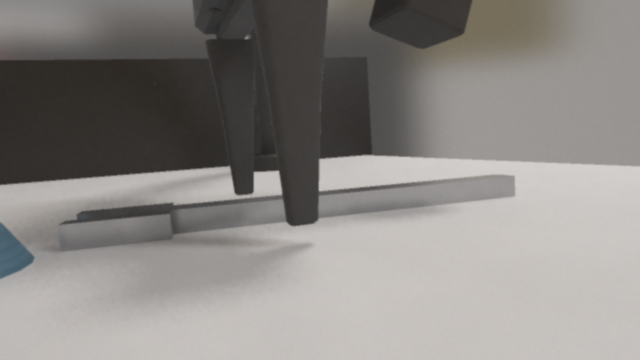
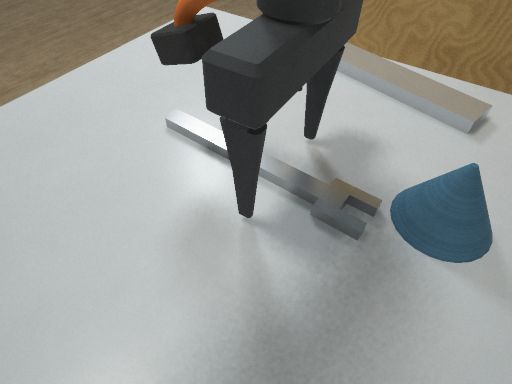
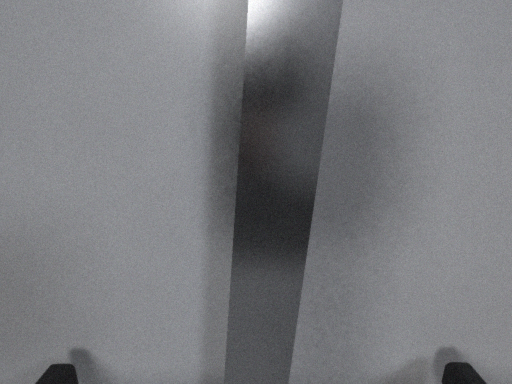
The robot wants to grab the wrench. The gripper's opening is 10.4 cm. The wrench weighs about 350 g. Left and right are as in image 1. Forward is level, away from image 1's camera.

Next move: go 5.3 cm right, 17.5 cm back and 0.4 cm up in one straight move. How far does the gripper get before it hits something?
About 4.2 cm
